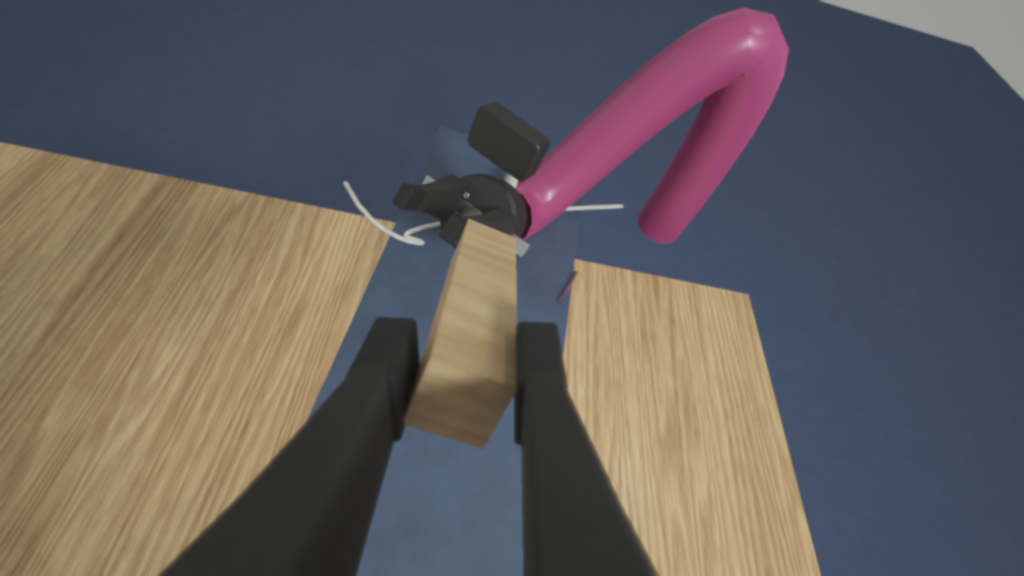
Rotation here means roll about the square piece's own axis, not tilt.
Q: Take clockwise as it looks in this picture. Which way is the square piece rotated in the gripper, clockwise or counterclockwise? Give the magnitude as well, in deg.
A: Clockwise, 21°

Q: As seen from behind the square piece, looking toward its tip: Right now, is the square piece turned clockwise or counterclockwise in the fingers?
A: Clockwise

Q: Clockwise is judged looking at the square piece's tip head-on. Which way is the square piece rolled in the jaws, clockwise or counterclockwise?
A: Counterclockwise

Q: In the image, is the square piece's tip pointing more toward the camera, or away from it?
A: Away

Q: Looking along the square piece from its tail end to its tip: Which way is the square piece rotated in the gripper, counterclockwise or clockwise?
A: Clockwise
